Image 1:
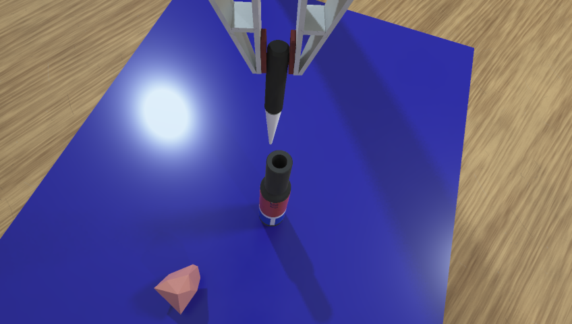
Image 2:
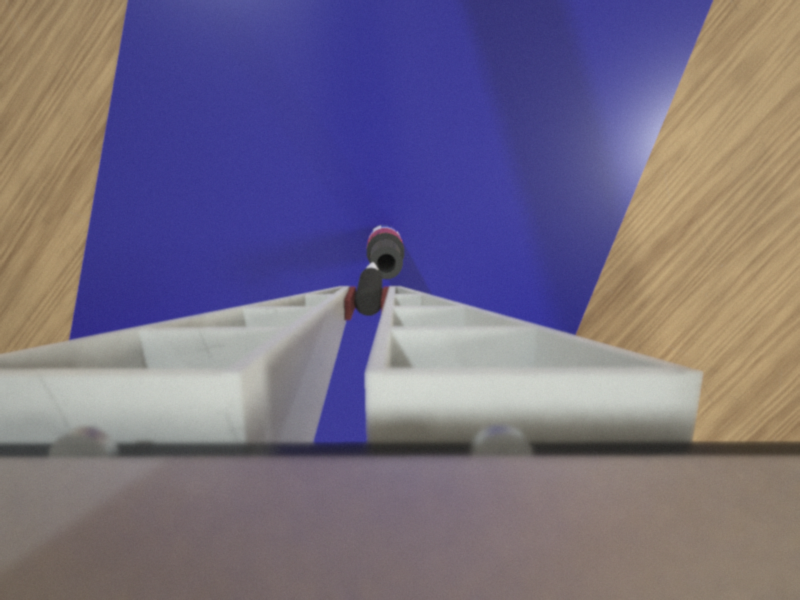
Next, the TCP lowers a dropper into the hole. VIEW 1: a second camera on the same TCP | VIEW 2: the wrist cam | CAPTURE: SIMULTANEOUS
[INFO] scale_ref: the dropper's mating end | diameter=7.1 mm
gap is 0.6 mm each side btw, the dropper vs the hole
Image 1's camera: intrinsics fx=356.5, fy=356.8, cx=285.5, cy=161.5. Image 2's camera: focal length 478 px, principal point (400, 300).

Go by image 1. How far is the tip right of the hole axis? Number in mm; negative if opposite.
-5.8
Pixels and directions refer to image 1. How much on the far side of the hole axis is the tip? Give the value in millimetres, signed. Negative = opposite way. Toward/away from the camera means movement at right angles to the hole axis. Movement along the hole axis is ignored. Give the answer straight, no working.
+1.6
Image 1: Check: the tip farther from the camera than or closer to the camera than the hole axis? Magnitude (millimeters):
1.6 mm farther
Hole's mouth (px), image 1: (279, 161)
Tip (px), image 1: (270, 143)
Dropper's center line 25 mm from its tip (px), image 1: (272, 114)
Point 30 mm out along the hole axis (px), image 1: (284, 132)
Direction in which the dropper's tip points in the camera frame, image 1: [-0.08, 0.44, 0.89]
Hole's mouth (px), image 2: (386, 263)
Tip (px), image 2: (372, 264)
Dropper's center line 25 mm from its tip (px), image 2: (371, 275)
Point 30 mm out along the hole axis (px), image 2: (387, 275)
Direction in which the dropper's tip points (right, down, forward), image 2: [-0.04, -0.23, 0.97]
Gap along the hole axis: 15.6 mm
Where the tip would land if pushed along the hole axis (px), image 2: (373, 258)
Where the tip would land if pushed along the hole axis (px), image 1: (269, 157)
